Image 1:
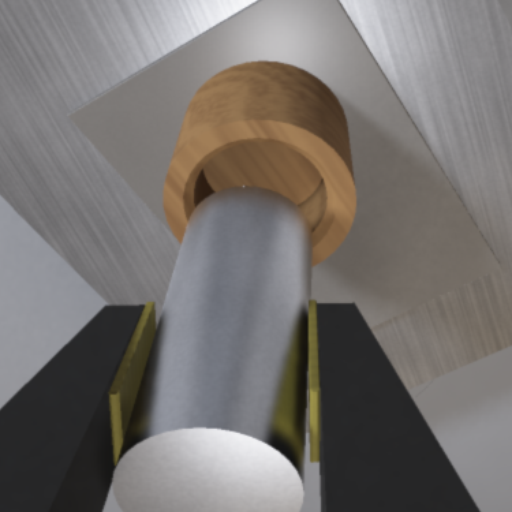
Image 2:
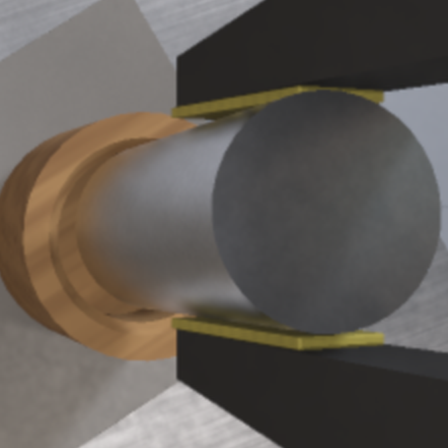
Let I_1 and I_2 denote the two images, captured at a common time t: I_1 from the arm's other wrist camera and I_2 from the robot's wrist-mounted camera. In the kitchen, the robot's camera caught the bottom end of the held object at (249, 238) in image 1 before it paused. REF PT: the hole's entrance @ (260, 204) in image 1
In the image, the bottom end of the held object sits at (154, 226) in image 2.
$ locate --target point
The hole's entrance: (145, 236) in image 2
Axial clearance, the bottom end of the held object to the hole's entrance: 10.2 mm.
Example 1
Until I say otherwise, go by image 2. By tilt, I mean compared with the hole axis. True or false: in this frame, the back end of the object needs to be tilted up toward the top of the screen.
False

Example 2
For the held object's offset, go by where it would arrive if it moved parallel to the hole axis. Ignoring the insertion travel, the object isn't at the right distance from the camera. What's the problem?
It's too close to the camera.

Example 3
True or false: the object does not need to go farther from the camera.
False
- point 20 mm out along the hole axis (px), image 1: (255, 262)
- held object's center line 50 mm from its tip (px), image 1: (216, 445)
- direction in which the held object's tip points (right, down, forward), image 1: [0.01, -0.47, 0.88]
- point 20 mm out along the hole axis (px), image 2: (186, 238)
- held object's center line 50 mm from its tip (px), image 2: (296, 214)
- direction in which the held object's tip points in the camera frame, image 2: [-0.13, 0.04, 0.99]
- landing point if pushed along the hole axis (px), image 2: (135, 226)
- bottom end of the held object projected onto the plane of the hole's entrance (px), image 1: (252, 210)
